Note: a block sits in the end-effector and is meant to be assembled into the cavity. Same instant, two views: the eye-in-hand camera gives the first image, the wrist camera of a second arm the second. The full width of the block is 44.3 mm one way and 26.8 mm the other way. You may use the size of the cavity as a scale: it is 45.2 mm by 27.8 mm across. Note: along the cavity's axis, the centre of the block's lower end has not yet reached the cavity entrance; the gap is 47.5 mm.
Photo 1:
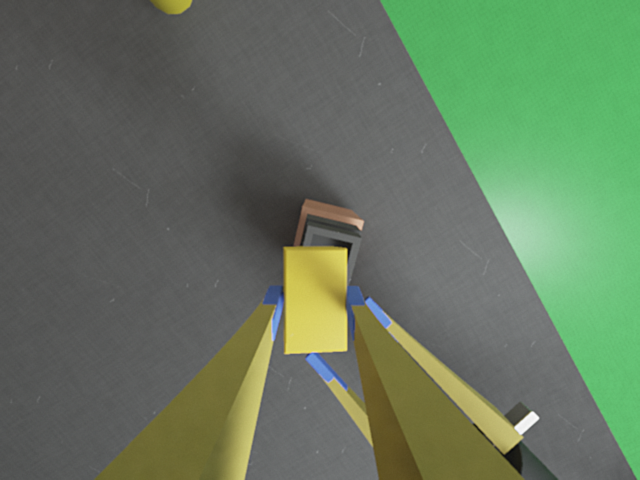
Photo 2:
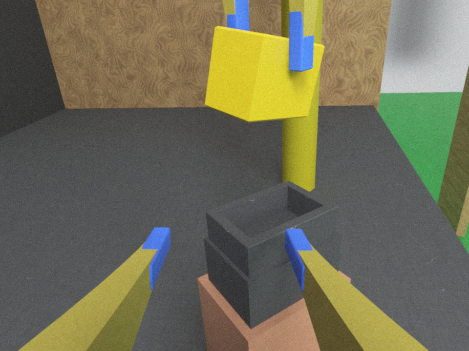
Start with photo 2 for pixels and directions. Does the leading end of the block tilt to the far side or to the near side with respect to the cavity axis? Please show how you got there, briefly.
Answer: If it were straight, the block would be seen about 74° from end-on
It's seen about 79° from end-on
Its rear end leans 79 - 74 = 5° to the far side, so its leading end points to the near side
Final answer: near side
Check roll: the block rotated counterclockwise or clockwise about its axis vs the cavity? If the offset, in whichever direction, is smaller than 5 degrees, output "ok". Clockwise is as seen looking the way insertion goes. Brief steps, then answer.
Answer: Across its leading end, its midline runs from (239, 105) to (279, 119)
Matched to the cavity, that would run from (243, 105) to (274, 119)
So it's rolled about 13° counterclockwise
Final answer: counterclockwise
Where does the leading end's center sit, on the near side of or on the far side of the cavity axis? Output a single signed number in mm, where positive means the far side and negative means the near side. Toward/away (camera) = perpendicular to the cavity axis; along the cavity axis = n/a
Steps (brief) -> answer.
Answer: Photo 2: leading end at (258, 112), cavity at (271, 208)
Photo 1: leading end at (308, 288), cavity at (325, 269)
Let g be the gap along the axis, d the offset away from photo 2's camera, and s the offset to the right in photo 2
s ≈ -5.2 mm
In photo 2 it looks 45.6 mm out along the axis: 0.85 g + 0.53 d + 0.01 s = 45.6
In photo 1 it looks 8.8 mm out along the axis: 0.29 g - 0.79 d - 0.53 s = 8.8
Solving: g = 47.6 mm, d = 9.8 mm
Final answer: +9.8
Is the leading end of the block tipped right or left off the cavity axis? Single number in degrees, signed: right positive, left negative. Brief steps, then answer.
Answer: Leading end at (258, 112)
30 mm back along its center line: (271, 45)
If it were straight, that would be at (256, 45)
The difference has a component of 14.8 px right
At about 2.3 px/mm, that's 14.8 / 2.3 = 6.4 mm
Its rear end leans asin(6.4 / 30) = 12° that way, so its leading end points left
Final answer: -12
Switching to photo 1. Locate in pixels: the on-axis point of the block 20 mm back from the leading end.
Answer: (312, 294)
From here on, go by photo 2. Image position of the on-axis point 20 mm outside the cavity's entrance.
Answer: (270, 173)
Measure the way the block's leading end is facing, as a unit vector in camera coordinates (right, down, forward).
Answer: [-0.16, 0.91, 0.38]
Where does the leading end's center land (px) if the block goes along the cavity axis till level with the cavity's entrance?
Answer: (261, 199)
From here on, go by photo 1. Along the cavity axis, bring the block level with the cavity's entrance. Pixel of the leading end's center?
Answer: (310, 263)
